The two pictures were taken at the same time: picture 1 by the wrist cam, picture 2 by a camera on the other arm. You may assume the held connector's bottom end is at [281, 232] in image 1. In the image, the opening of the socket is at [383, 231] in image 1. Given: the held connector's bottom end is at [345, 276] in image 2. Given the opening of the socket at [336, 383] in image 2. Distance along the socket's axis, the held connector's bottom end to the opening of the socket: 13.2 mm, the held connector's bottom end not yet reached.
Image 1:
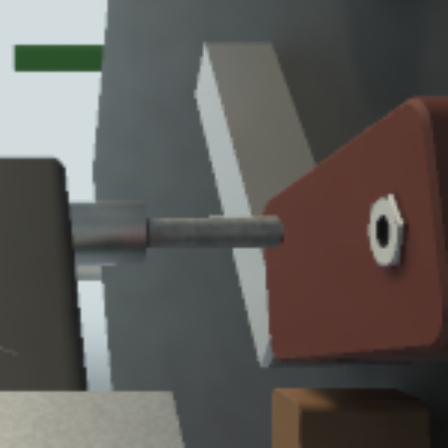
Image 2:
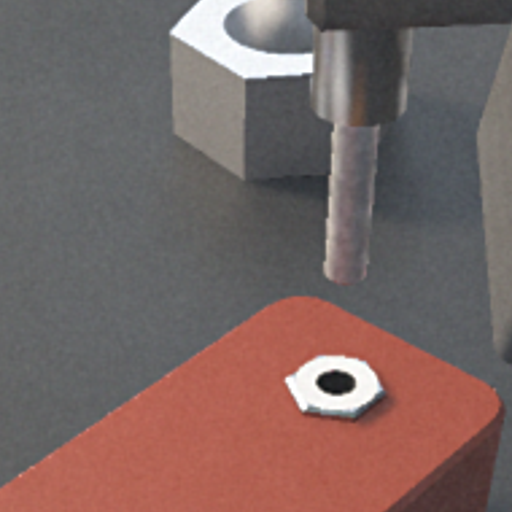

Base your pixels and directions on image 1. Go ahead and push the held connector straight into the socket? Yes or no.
Yes. It's lined up and straight, so push it straight in.
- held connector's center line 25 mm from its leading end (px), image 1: [88, 233]
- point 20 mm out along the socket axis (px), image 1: [228, 231]
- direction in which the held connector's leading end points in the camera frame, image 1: [1.00, 0.00, 0.00]
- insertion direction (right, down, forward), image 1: [1.00, 0.00, 0.00]
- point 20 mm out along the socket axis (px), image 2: [348, 214]
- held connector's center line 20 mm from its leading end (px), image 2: [360, 81]
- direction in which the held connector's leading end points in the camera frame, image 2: [0.02, 0.68, 0.74]
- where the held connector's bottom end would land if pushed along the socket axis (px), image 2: [337, 383]
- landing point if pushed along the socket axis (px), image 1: [383, 232]
